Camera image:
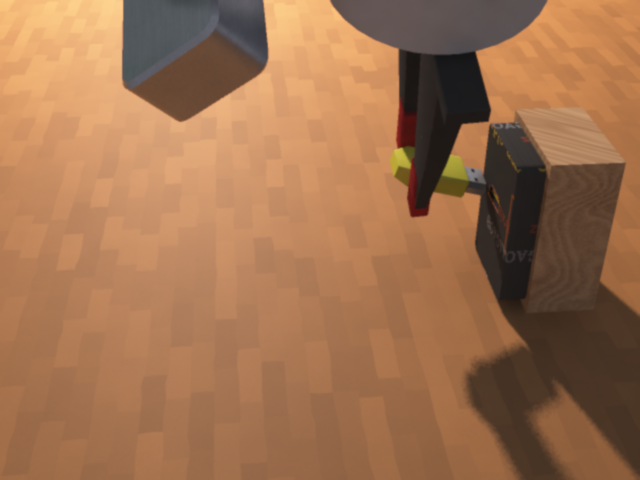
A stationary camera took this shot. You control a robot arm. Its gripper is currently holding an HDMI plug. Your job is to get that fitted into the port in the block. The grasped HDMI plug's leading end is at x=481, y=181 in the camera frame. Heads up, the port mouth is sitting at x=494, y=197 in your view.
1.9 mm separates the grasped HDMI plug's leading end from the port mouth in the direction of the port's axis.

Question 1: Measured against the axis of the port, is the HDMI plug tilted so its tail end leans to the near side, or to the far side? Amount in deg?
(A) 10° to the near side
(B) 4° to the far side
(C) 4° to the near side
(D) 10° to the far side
A
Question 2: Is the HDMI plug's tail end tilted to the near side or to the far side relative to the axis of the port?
Near side
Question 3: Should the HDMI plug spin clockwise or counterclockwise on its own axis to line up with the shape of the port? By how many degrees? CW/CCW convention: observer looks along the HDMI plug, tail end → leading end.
7° counterclockwise
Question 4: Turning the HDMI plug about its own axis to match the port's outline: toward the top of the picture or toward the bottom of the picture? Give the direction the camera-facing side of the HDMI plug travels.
Up
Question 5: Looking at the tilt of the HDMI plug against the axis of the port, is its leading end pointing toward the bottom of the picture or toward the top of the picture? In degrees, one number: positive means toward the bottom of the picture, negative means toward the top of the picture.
13
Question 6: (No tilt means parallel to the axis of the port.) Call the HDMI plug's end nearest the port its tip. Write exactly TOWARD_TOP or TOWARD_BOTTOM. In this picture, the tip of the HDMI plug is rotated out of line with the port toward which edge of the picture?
TOWARD_BOTTOM
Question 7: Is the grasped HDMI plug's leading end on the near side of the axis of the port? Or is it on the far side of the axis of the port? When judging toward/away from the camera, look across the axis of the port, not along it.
Far side
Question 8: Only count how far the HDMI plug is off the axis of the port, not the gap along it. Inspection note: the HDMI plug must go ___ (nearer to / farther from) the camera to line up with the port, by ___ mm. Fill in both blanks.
Nearer to, 11 mm
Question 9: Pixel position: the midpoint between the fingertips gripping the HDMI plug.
x=411, y=176
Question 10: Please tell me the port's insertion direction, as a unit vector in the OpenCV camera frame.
[1.00, -0.04, 0.08]
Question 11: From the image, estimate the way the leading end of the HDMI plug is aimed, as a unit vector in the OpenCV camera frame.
[0.95, 0.17, 0.25]
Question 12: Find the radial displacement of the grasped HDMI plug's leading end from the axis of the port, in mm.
13
